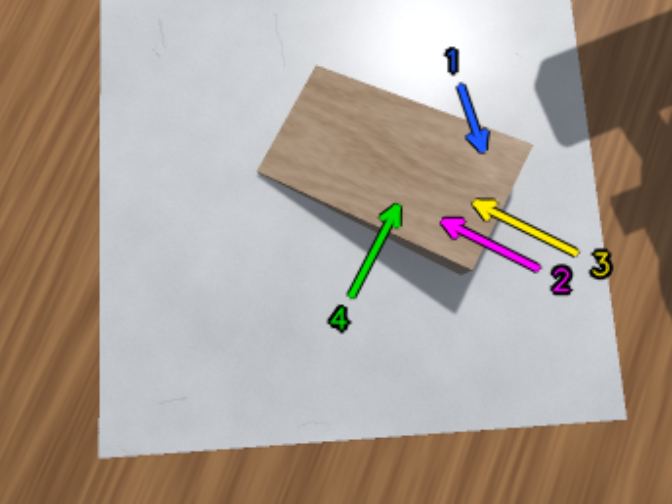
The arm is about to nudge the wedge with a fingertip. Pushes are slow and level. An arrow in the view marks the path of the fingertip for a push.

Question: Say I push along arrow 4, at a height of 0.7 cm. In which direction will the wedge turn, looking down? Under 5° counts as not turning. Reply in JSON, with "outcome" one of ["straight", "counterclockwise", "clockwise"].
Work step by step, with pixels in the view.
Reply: The push goes from (351, 295) to (396, 207).
In the view, it goes mostly up.
The center of mass is at (415, 176).
The push's line passes through the center of mass.
Pushing up, through the center of mass, slides it with almost no turn.
Answer: {"outcome": "straight"}
